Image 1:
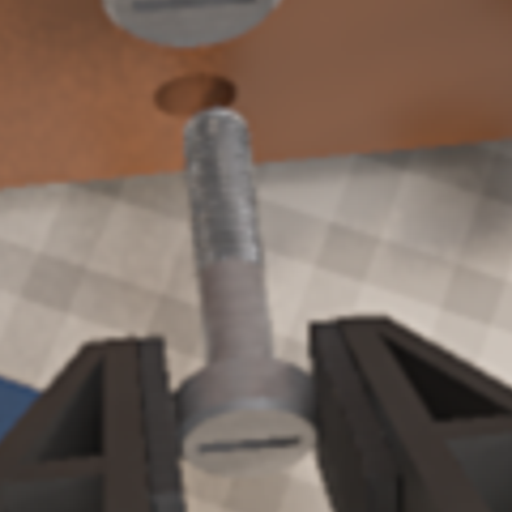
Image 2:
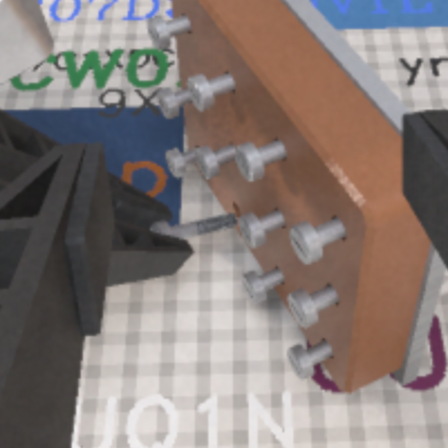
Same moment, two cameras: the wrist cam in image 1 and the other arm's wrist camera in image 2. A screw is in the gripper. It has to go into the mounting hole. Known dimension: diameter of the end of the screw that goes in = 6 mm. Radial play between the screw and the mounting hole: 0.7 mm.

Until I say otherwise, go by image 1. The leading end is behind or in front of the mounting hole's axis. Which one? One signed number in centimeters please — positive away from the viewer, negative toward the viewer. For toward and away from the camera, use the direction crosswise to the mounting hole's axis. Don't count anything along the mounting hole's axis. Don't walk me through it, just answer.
0.2

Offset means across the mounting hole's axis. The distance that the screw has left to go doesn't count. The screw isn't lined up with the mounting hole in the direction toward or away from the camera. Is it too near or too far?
Too far

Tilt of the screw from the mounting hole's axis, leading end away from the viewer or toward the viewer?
away

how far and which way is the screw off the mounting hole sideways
1 mm right
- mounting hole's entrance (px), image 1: [195, 96]
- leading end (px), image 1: [215, 131]
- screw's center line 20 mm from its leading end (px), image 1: [235, 313]
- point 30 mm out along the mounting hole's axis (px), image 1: [231, 422]
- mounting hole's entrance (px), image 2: [237, 211]
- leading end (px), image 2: [233, 219]
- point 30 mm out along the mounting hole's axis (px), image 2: [165, 241]
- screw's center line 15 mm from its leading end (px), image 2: [198, 227]
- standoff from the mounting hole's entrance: 0.2 cm
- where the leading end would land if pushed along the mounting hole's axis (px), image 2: [239, 217]
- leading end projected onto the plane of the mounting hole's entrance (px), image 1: [212, 108]

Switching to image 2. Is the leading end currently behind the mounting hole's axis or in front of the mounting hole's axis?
behind

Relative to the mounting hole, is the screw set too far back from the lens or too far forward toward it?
Too far back from the lens, 1 mm.

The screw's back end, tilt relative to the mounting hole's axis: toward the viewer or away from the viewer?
toward

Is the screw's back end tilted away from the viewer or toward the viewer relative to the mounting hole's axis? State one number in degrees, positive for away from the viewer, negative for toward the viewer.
-11
